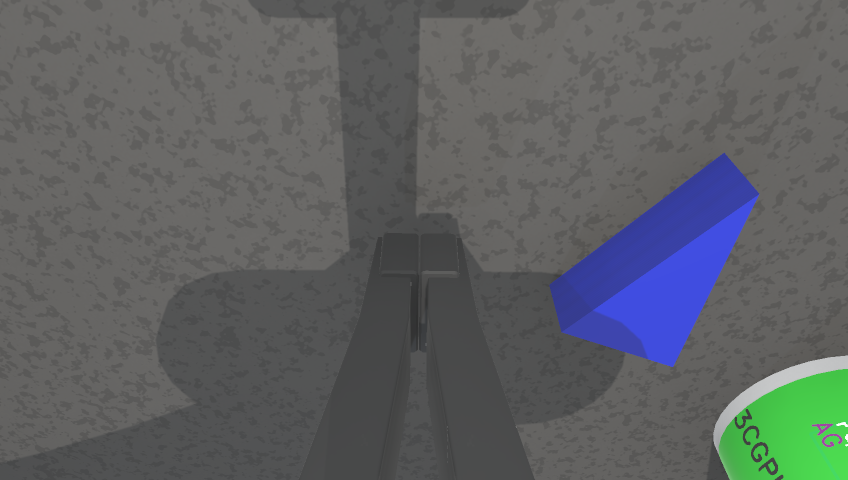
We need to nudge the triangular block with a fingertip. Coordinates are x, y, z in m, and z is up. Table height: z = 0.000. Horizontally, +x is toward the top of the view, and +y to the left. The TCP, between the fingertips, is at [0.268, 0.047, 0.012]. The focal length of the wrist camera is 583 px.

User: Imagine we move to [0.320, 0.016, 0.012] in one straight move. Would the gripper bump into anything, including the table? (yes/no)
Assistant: no
